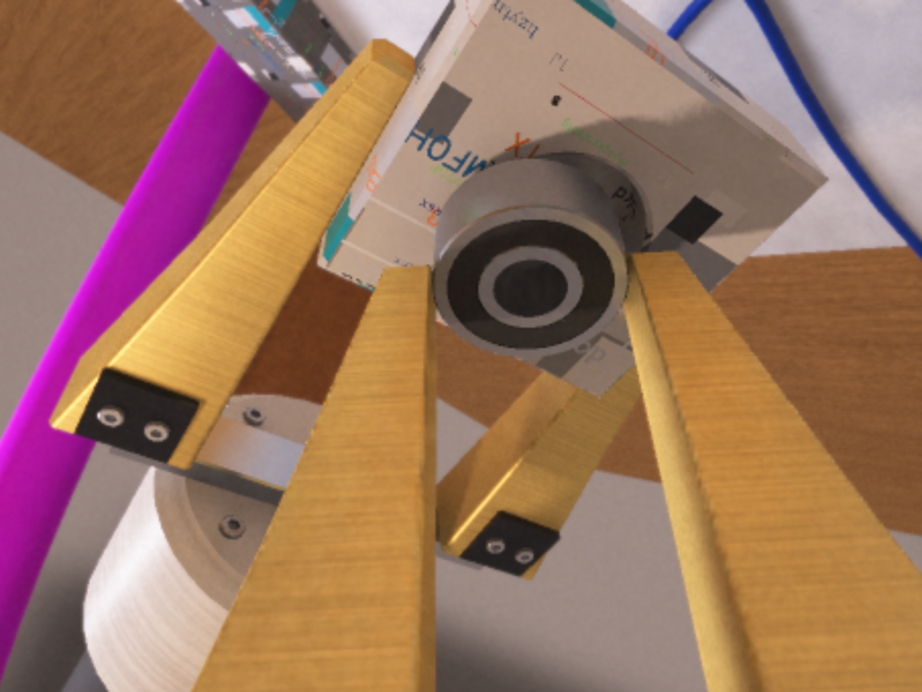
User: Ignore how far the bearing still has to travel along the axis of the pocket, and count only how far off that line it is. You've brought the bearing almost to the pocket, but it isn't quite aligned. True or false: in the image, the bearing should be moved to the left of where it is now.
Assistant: False
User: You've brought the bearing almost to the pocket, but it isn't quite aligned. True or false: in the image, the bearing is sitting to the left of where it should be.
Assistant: True
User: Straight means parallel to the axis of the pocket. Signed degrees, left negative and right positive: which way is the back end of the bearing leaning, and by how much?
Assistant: -4°
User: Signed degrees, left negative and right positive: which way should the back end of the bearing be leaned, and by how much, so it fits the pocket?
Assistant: +4°
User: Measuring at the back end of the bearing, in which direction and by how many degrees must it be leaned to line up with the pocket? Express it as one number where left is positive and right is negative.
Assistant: -4°
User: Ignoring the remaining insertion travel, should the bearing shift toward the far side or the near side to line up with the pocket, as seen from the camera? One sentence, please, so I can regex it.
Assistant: It should shift toward the far side.
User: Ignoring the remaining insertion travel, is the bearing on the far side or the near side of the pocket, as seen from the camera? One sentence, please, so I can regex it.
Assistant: It is on the near side.
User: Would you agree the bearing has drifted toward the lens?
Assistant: Yes
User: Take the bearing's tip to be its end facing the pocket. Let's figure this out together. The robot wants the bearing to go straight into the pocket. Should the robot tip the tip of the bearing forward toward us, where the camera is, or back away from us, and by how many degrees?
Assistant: Back away from us, 2 degrees.
